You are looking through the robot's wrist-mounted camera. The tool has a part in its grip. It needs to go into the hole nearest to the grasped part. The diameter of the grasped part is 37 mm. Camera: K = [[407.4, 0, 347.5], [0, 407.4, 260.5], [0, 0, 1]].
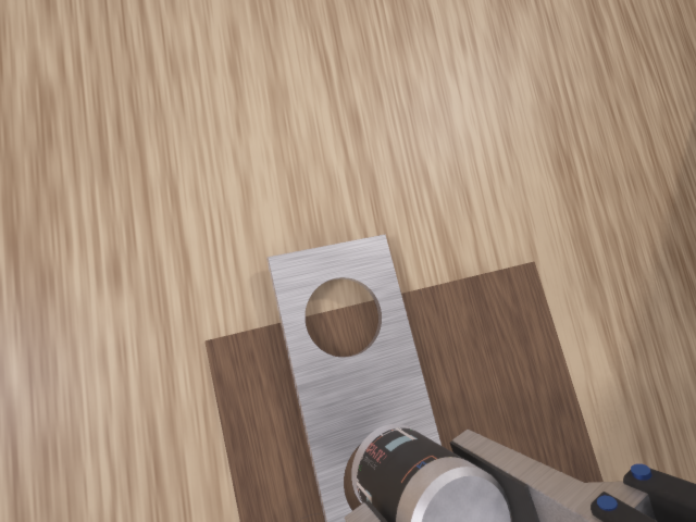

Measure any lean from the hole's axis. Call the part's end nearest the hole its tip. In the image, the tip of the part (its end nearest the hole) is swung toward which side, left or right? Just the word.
left
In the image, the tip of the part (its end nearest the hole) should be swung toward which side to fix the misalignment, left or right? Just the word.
right
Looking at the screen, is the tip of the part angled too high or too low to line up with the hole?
Too high
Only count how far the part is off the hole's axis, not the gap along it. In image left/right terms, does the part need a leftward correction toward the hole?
No
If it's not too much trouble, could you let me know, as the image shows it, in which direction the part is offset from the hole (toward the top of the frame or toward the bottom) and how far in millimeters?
Toward the top of the frame, 14.0 mm
